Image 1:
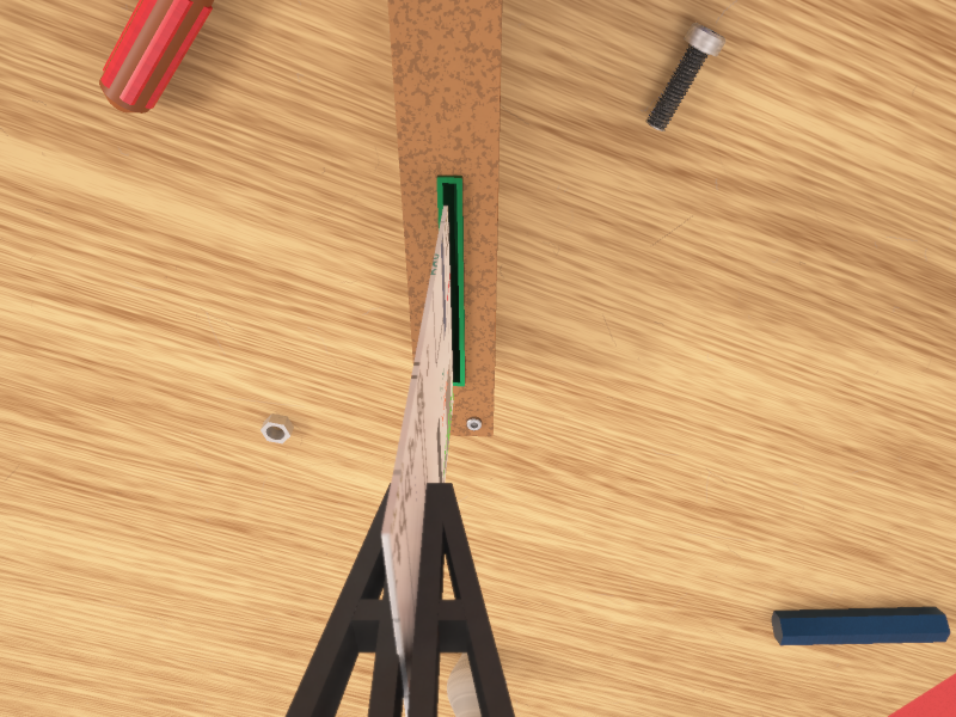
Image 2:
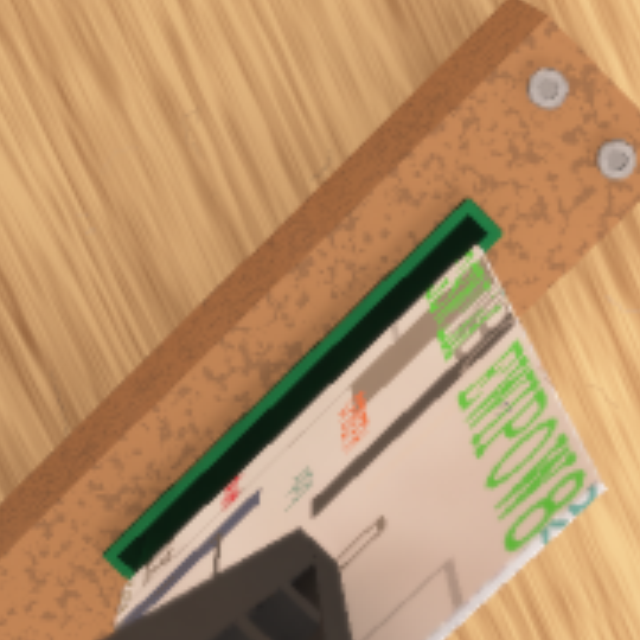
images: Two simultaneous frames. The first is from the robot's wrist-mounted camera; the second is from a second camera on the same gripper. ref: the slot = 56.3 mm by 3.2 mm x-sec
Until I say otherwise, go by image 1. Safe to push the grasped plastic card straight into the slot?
Yes. It's lined up and straight, so slide it straight in.
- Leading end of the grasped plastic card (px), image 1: (449, 313)
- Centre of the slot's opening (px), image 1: (452, 292)
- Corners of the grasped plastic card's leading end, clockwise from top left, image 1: (443, 211), (448, 211), (453, 396), (449, 396)
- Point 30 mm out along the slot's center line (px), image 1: (442, 365)
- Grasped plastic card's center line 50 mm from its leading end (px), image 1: (428, 468)
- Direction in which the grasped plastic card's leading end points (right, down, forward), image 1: [0.04, -0.60, 0.80]
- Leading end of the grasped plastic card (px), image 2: (299, 421)
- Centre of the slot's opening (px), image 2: (298, 398)
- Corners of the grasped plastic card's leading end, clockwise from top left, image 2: (132, 577), (466, 252), (472, 258), (138, 583)
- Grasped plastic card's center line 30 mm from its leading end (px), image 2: (300, 505)
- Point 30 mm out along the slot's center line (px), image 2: (297, 477)
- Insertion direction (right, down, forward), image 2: [0.01, -0.25, 0.97]
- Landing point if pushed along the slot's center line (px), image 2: (299, 399)
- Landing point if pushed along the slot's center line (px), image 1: (451, 292)
